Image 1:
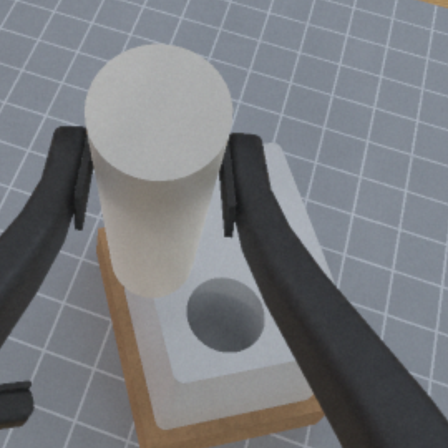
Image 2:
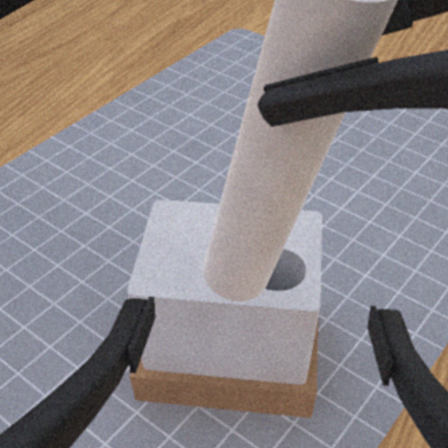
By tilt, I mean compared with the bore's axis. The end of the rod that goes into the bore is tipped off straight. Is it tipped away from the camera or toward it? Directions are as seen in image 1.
away

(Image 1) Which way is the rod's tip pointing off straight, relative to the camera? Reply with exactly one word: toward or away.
away

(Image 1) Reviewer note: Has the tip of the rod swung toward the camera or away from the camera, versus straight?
The tip has swung 14° away from the camera.

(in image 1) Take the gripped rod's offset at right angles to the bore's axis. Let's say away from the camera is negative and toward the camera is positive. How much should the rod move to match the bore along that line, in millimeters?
+1.0 mm

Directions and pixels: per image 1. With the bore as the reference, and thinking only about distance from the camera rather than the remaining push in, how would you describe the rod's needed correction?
Closer to the camera

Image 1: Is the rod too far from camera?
Yes

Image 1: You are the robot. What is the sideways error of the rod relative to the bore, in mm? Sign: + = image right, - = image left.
-24.5 mm

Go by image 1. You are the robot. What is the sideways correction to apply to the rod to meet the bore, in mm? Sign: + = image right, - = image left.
+24.5 mm
